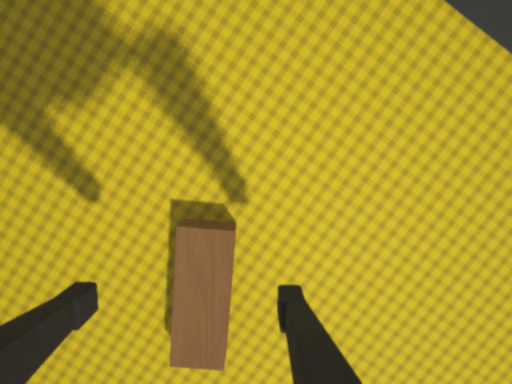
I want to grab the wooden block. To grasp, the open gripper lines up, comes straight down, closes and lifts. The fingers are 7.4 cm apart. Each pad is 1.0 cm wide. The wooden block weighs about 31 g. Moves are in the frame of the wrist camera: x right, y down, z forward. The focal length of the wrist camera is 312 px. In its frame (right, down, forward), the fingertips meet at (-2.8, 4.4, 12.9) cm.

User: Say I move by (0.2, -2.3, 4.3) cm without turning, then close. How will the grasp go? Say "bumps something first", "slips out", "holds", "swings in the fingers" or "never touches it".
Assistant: holds

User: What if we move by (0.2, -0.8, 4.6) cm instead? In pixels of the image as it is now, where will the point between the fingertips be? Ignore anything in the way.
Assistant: (208, 256)

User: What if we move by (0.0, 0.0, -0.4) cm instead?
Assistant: (185, 301)

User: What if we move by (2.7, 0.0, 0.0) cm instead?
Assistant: (253, 298)

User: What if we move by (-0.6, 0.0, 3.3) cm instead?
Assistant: (190, 276)
